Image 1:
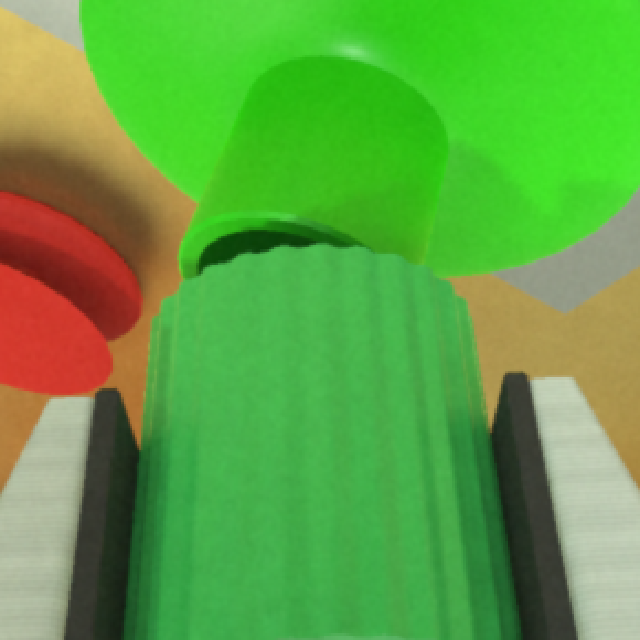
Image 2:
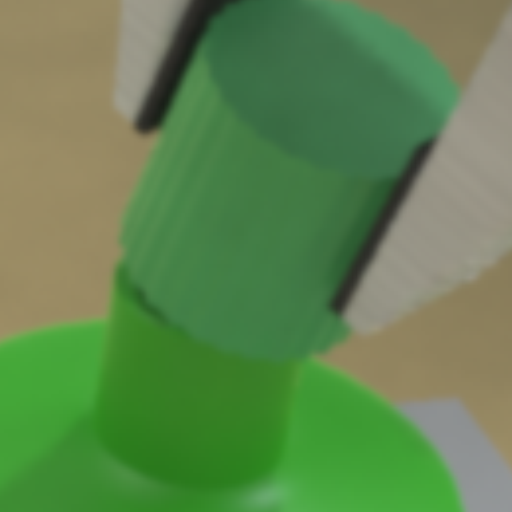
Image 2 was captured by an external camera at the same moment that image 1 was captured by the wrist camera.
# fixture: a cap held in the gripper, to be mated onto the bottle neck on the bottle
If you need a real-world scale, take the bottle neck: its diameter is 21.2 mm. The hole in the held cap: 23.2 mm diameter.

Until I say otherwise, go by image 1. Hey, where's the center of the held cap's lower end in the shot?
[312, 338]

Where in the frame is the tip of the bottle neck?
[291, 294]

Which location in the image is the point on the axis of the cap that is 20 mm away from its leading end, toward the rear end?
[320, 587]

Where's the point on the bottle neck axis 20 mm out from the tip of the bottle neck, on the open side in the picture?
[219, 514]

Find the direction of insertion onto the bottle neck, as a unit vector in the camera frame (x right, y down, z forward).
[0.24, -0.69, 0.68]

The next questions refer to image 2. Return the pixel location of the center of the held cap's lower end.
[241, 264]

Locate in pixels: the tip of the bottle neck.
[214, 283]

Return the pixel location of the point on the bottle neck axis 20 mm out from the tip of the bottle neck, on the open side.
[241, 122]

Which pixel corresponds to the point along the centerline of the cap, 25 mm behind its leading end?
[327, 95]

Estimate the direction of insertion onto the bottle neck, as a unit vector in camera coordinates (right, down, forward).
[-0.02, 0.85, 0.53]

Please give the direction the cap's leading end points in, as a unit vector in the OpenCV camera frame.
[-0.17, 0.69, 0.70]

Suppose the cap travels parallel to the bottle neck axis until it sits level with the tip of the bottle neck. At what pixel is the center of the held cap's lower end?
[236, 295]

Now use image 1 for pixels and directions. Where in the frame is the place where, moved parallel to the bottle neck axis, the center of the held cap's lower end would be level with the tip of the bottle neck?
[324, 300]

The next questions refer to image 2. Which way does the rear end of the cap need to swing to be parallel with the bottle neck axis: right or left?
left

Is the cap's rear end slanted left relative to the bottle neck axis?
no

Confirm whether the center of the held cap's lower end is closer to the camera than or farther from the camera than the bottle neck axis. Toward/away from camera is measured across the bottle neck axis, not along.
closer

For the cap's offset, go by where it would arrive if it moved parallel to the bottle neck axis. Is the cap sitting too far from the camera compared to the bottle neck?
No

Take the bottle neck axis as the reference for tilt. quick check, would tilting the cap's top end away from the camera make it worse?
no

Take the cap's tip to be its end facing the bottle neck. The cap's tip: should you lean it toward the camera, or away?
toward

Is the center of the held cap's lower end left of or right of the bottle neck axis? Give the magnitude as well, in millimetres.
right, 2.5 mm
